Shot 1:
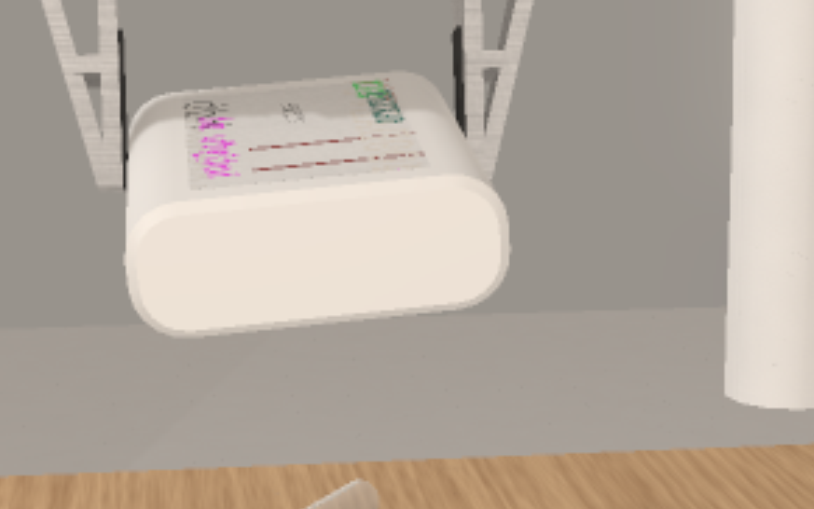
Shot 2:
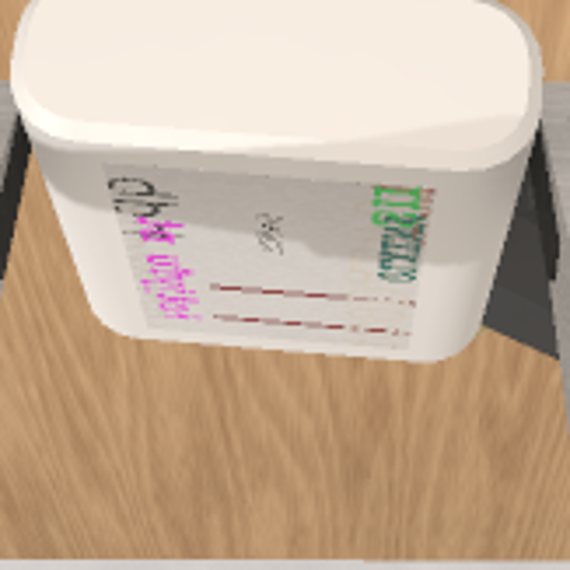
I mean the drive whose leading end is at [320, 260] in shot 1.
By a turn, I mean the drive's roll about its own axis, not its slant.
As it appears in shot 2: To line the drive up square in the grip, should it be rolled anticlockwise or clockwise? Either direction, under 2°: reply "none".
anticlockwise
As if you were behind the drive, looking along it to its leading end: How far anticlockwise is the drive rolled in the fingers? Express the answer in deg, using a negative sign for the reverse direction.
-4.7
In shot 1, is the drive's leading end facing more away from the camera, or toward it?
toward
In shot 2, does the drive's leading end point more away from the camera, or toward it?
away
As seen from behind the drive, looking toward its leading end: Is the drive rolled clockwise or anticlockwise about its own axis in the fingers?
clockwise
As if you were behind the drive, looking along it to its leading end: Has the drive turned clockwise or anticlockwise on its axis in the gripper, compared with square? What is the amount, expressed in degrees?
clockwise, 4.7°
